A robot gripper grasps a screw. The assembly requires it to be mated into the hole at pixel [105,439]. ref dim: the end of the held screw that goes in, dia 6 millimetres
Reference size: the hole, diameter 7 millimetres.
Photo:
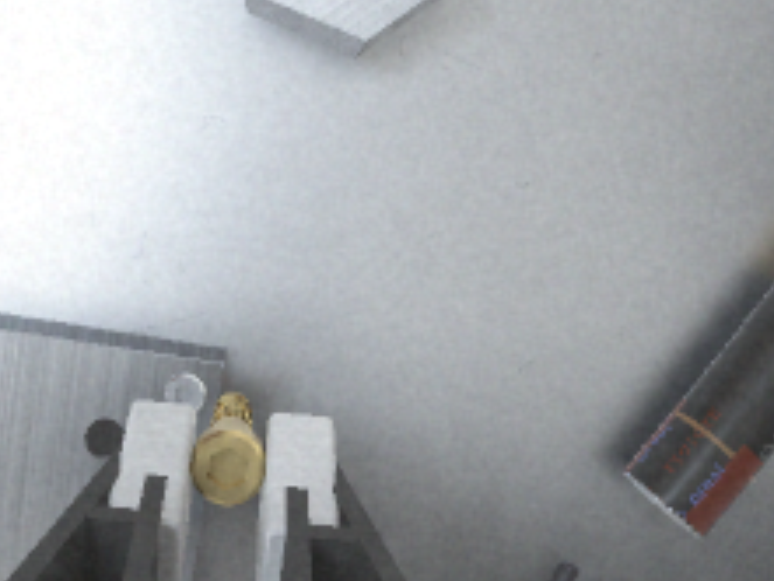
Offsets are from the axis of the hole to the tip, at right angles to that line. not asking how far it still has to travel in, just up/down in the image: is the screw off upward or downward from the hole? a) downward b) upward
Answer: b
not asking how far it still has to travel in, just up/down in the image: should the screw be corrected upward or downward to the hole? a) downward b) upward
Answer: a
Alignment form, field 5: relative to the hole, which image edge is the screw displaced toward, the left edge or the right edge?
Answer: Right edge
